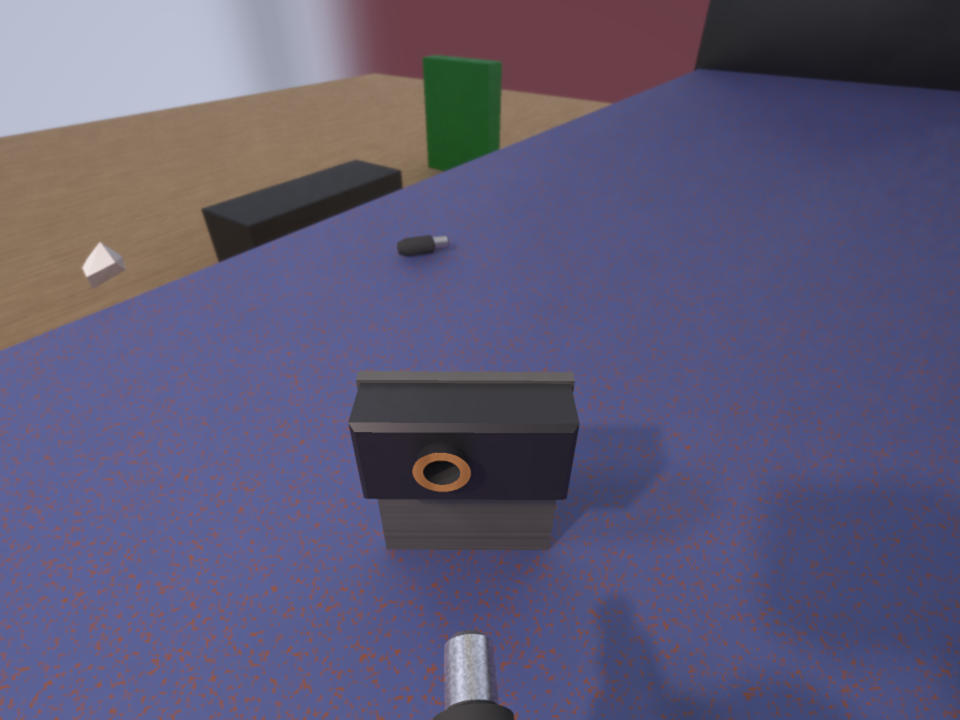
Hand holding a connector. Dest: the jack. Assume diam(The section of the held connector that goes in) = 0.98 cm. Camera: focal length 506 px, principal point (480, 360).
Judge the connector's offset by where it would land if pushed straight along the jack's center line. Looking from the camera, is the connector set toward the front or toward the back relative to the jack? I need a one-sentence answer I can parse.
It is set toward the front.

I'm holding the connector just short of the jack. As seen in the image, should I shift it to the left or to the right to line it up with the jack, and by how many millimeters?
To the left, 7.9 mm

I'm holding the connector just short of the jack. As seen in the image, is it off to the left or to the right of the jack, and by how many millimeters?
To the right, 7.9 mm

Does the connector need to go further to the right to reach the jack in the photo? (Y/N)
N

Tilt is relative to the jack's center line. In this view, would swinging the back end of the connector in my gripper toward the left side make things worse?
No
